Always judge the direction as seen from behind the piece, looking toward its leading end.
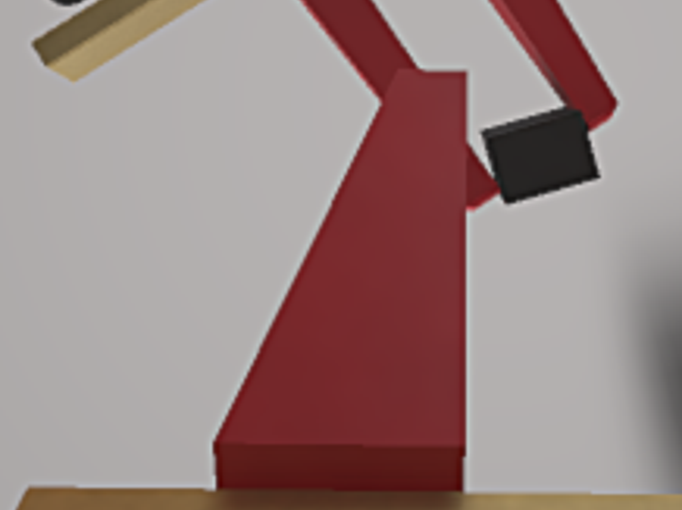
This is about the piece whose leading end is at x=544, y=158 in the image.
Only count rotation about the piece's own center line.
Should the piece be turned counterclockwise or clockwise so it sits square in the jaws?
Clockwise
